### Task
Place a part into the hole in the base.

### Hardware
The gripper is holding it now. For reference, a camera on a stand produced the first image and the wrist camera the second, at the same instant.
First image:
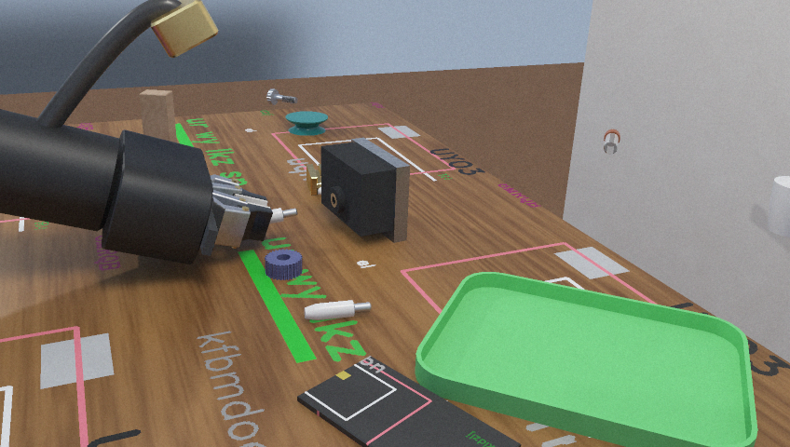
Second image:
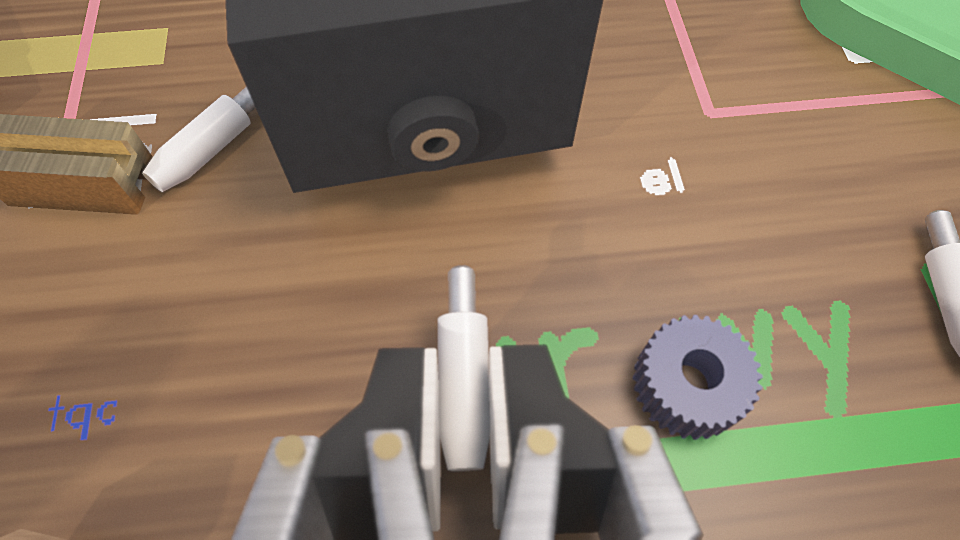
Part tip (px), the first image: (296, 211)
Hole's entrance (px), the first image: (333, 200)
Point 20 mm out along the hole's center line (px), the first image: (308, 204)
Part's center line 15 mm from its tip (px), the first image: (276, 215)
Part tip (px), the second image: (461, 268)
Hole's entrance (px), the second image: (435, 145)
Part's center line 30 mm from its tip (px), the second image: (464, 415)
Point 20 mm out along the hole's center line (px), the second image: (452, 220)
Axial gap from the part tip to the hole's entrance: 29.2 mm
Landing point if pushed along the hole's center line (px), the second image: (436, 156)
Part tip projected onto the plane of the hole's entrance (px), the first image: (333, 205)
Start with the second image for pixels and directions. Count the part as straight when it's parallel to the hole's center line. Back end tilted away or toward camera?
away
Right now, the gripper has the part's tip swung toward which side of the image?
Right
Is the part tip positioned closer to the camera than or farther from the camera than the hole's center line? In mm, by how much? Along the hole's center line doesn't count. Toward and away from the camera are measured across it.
Farther, 4.2 mm
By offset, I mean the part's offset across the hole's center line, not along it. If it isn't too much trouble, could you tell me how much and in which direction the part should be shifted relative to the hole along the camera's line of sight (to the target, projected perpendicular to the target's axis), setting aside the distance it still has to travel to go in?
4.2 mm toward the camera
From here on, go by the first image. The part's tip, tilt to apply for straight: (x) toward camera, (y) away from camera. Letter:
y
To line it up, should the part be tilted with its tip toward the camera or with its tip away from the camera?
Tilt it 11.6° with its tip away from the camera.
